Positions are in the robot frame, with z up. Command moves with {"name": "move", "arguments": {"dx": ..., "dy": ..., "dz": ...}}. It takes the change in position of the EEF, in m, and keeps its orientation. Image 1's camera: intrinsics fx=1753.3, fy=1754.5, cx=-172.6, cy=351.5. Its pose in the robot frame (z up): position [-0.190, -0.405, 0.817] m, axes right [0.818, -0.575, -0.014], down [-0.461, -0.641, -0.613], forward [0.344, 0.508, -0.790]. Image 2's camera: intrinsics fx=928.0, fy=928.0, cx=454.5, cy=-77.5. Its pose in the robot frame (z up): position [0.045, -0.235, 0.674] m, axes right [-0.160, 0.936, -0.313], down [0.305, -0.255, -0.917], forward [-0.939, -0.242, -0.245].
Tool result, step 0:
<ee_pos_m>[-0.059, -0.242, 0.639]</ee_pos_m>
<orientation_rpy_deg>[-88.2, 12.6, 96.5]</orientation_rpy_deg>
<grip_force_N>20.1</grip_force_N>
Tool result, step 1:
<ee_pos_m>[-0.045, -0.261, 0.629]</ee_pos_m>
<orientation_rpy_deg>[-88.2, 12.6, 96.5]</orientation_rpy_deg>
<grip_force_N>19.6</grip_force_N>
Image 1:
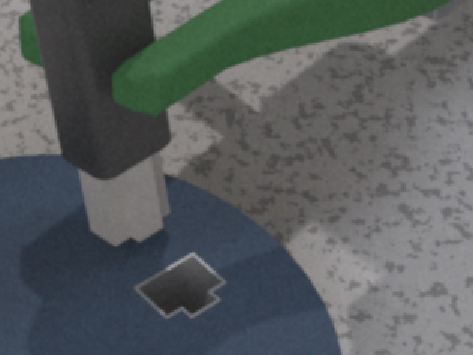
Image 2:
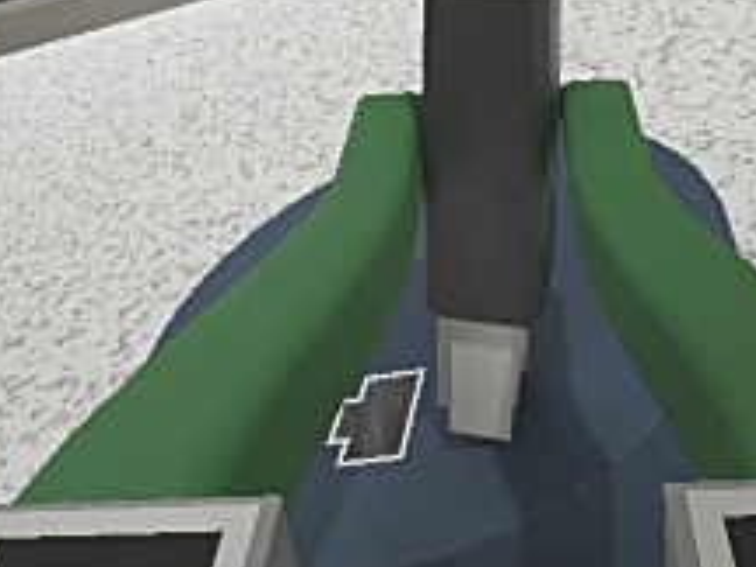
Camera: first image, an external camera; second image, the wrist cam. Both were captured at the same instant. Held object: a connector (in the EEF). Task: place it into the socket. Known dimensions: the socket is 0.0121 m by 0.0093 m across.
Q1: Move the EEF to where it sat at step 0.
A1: {"name": "move", "arguments": {"dx": -0.014, "dy": 0.019, "dz": 0.010}}

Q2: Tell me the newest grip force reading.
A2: 19.6 N

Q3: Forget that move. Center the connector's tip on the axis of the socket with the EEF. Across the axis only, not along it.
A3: {"name": "move", "arguments": {"dx": -0.001, "dy": -0.014, "dz": 0.000}}

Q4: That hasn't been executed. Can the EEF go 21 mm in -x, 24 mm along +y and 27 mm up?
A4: {"name": "move", "arguments": {"dx": -0.021, "dy": 0.024, "dz": 0.027}}
